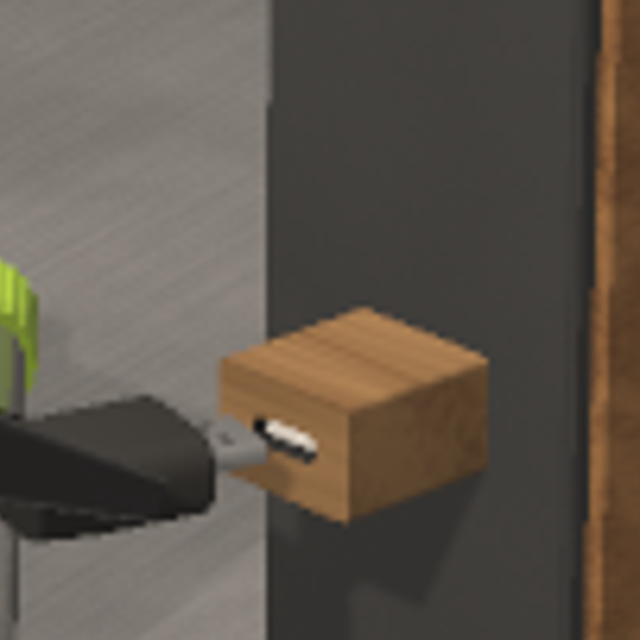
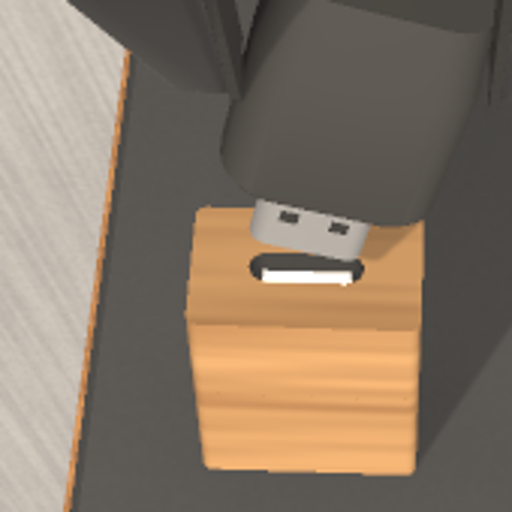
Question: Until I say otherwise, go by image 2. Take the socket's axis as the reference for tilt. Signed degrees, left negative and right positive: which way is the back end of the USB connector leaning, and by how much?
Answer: +14.7°
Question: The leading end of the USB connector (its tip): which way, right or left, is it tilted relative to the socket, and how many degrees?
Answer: Left, 14.7°
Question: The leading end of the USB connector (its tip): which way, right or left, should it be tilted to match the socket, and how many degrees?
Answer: Right, 14.7°
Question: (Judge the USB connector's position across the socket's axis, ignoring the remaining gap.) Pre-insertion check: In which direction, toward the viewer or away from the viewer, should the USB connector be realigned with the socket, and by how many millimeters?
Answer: Away from the viewer, 1.5 mm
